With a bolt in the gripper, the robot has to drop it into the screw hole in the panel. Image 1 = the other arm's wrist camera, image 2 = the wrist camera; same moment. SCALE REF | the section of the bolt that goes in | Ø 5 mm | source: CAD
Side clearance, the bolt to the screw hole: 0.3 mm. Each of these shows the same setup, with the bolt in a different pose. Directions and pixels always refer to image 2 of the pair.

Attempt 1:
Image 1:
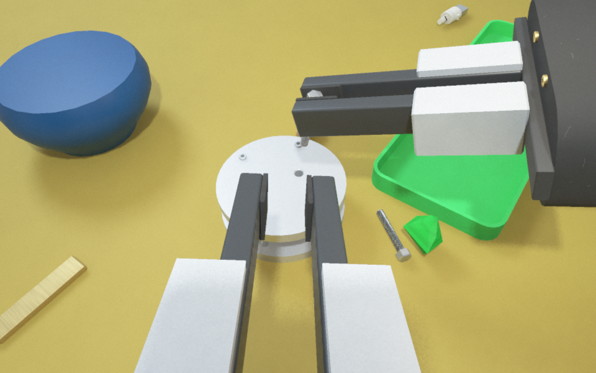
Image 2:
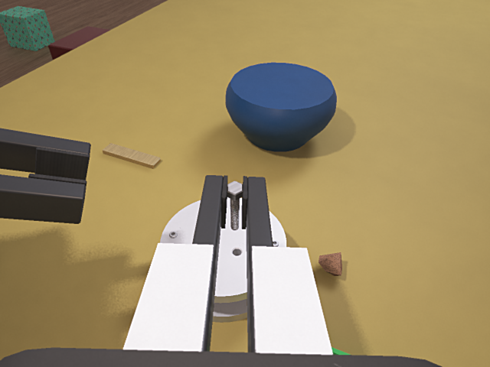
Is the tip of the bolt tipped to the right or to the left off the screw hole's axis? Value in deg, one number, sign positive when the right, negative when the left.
0
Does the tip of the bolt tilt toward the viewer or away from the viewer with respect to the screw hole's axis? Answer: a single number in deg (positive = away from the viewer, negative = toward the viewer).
11
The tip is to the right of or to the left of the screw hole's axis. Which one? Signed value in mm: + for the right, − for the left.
-1.4
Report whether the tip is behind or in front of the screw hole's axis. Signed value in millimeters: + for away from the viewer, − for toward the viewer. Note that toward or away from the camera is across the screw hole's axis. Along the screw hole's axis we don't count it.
-4.1
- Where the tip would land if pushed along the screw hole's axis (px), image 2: (234, 256)
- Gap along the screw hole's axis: 27.9 mm

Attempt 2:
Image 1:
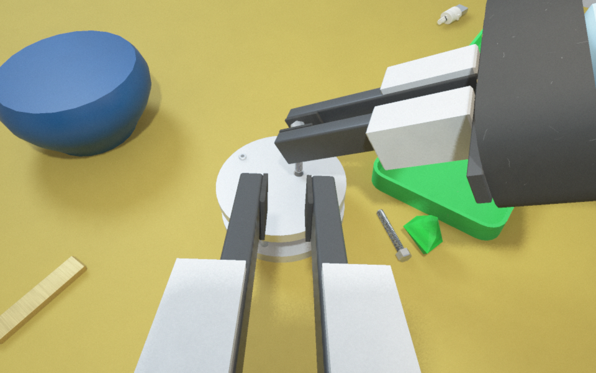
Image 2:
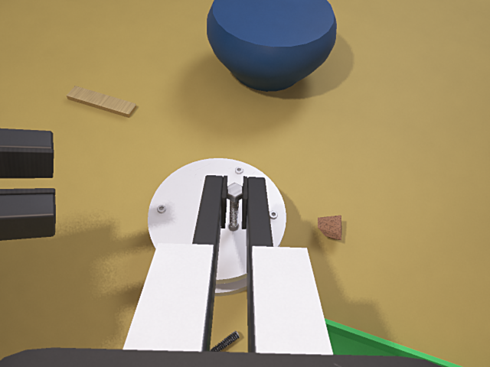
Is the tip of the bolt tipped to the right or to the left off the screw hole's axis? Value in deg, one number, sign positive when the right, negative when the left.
0
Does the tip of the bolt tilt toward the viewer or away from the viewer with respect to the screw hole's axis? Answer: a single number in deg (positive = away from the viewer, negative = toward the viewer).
1
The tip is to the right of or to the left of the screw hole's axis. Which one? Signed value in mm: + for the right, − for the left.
0.0
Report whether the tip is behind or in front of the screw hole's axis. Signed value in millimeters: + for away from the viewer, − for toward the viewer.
0.0
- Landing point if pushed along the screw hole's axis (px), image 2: (233, 226)
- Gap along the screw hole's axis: 3.0 mm

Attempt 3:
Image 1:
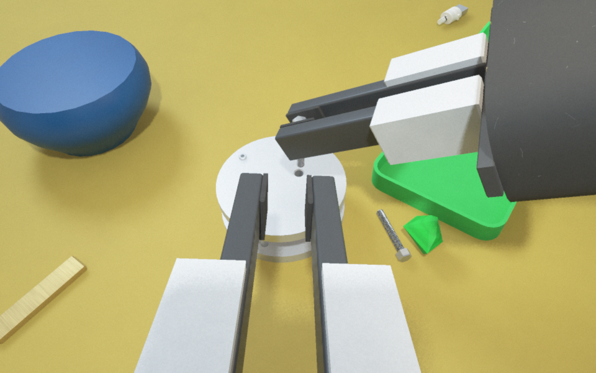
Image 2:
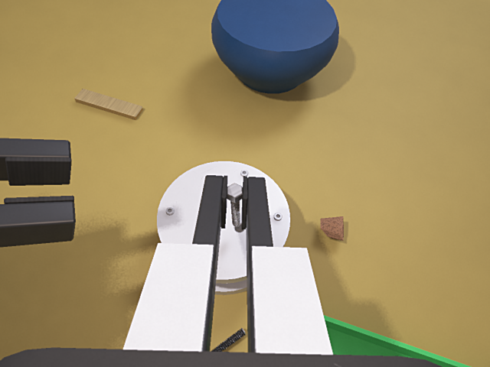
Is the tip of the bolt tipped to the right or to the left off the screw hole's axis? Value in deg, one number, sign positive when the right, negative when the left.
2
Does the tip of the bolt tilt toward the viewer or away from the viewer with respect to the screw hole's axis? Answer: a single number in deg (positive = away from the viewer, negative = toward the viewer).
2
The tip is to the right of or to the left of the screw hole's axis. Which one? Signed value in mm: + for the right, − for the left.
-2.0
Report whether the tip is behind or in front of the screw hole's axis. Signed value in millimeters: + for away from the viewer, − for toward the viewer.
-2.2
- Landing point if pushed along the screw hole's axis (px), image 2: (235, 230)
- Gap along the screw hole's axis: 10.3 mm

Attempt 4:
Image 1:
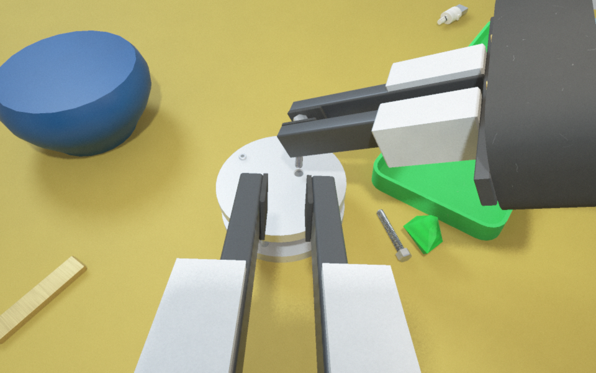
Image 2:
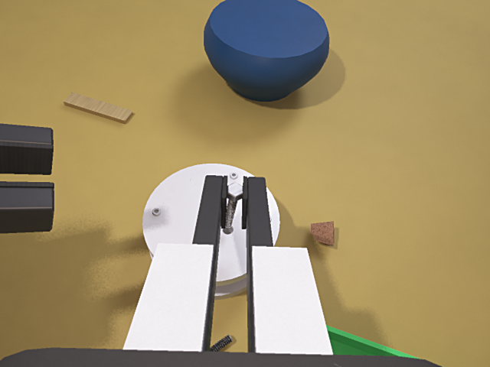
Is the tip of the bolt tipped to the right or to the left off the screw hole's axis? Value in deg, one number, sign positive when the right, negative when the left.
-4
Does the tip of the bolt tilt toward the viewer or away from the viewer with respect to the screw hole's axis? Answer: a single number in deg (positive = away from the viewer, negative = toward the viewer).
3
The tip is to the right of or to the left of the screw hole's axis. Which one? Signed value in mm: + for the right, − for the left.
0.0
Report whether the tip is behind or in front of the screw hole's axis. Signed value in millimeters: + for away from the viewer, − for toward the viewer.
0.0
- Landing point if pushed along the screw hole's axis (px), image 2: (227, 229)
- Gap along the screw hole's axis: 6.3 mm

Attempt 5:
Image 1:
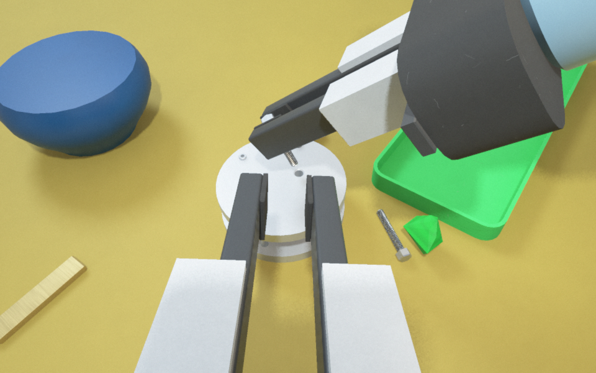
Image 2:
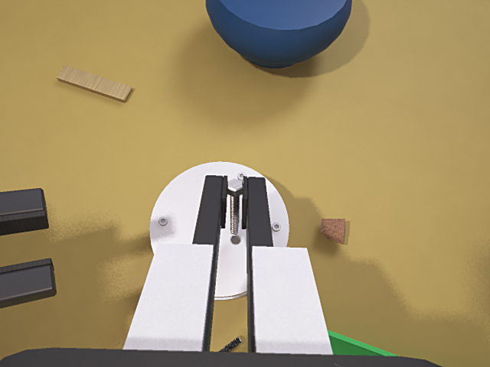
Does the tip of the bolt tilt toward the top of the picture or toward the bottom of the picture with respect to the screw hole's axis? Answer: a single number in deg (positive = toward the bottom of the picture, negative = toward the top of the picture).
24
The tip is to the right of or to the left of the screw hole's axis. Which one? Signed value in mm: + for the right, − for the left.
-0.7
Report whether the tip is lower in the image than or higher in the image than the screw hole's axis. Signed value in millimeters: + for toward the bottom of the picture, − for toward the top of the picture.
-2.2
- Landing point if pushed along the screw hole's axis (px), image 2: (234, 235)
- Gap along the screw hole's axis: 8.2 mm
